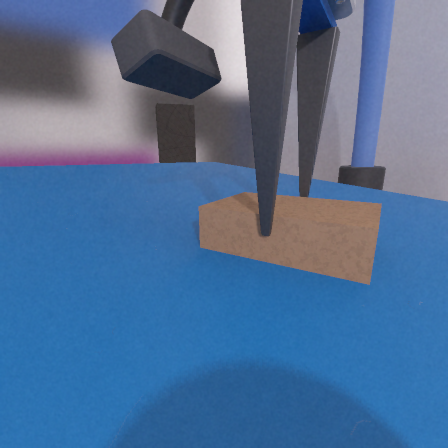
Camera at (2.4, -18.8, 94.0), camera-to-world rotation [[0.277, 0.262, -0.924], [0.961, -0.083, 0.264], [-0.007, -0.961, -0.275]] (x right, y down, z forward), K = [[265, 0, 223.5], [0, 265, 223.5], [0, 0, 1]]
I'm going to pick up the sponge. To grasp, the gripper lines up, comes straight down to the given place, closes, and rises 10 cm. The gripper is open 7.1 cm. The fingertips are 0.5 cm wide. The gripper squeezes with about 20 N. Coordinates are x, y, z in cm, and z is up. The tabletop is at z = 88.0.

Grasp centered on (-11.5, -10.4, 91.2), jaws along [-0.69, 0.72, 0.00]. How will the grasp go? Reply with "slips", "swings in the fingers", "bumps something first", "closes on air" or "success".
closes on air
